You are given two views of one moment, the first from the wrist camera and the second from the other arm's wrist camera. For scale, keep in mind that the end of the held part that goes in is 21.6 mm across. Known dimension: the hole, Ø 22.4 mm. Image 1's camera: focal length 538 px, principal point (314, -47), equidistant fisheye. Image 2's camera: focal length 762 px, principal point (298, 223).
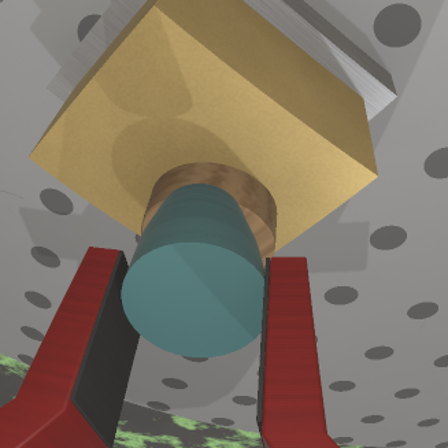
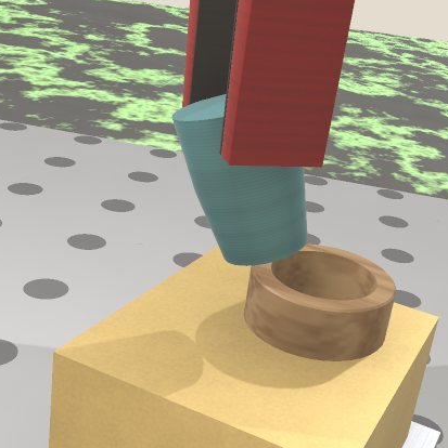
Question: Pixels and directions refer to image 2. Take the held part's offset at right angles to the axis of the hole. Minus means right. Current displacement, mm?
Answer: 12.7 mm
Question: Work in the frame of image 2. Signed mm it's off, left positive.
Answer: 12.7 mm
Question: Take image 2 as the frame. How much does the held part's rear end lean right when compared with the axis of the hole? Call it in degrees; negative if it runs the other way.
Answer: -20.7
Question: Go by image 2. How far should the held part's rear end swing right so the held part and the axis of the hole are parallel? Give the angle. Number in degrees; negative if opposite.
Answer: 20.7
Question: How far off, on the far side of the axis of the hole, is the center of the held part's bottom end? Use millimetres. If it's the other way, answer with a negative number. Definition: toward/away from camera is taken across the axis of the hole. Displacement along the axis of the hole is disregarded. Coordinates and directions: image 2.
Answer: -4.4
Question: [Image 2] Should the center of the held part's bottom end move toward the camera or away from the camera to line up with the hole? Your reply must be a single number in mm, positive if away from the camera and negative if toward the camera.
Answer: 4.4
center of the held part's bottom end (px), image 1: (201, 221)
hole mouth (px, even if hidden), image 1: (207, 243)
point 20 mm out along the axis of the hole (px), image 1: (194, 314)
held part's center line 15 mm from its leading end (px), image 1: (198, 257)
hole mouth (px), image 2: (324, 274)
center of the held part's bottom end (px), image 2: (265, 246)
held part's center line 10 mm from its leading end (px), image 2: (254, 200)
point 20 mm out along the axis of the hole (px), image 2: (341, 184)
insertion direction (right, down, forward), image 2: [-0.16, 0.92, 0.37]
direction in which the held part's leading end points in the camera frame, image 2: [0.20, 0.92, 0.35]
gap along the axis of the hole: 5.7 mm
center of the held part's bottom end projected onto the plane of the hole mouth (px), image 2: (261, 272)
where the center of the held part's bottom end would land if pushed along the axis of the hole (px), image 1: (205, 202)
